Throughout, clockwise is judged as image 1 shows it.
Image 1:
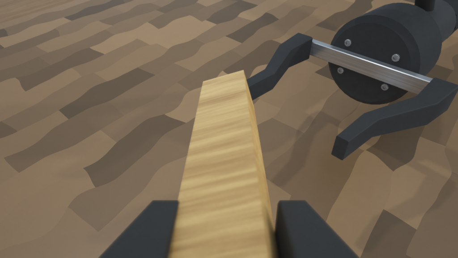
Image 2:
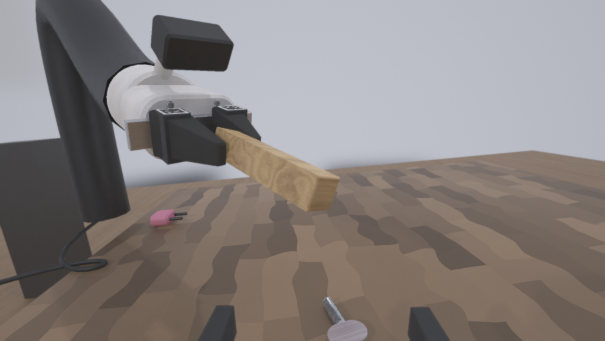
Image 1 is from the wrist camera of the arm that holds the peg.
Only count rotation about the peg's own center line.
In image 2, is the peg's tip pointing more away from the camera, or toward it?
toward

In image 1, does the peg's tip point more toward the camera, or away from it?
away

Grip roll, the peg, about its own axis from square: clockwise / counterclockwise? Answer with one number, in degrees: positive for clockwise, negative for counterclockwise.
-17
